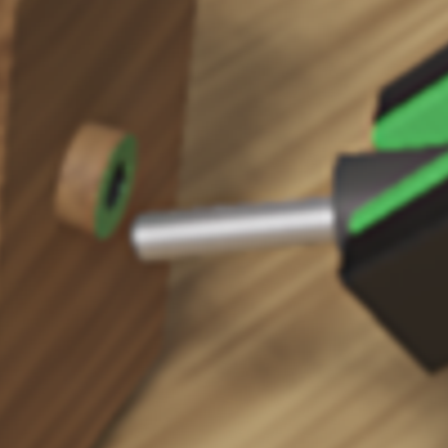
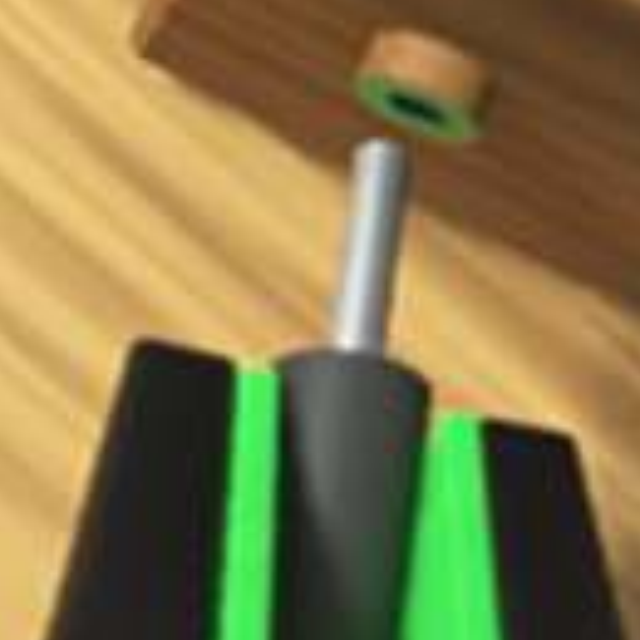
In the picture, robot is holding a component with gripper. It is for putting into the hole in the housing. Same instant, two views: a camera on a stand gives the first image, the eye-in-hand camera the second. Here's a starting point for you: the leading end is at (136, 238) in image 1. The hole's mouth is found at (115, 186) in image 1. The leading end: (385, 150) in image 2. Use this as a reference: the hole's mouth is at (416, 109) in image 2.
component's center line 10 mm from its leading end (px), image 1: (252, 227)
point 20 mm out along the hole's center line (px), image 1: (341, 249)
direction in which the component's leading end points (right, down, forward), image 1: [-0.91, 0.10, 0.41]
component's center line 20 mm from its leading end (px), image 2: (346, 411)
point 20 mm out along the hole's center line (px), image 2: (294, 373)
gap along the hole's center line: 2.3 mm
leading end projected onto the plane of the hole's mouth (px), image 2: (398, 121)
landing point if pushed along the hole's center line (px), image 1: (111, 231)

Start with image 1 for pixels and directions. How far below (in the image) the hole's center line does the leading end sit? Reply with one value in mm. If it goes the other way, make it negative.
3.8

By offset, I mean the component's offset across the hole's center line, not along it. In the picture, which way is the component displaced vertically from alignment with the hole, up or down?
Down

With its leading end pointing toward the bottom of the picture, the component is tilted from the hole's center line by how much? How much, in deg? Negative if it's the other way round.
21

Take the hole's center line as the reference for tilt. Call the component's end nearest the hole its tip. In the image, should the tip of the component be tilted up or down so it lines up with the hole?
up

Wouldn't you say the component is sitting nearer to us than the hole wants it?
No

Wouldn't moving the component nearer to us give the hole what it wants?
Yes
